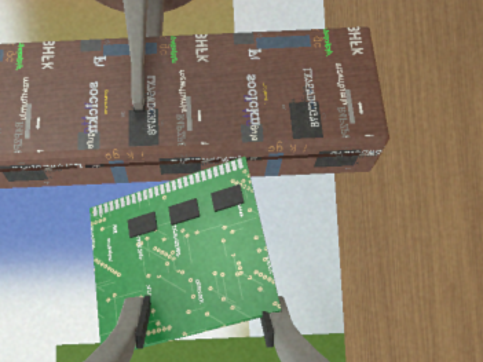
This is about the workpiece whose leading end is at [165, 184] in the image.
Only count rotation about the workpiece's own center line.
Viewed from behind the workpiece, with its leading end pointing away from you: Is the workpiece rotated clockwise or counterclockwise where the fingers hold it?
counterclockwise
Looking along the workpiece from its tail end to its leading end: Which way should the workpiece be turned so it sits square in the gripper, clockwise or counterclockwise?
clockwise
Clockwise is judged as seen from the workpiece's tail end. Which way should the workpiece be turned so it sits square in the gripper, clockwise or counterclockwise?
clockwise
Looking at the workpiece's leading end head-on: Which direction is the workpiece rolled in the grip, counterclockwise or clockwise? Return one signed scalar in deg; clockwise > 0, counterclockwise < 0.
17
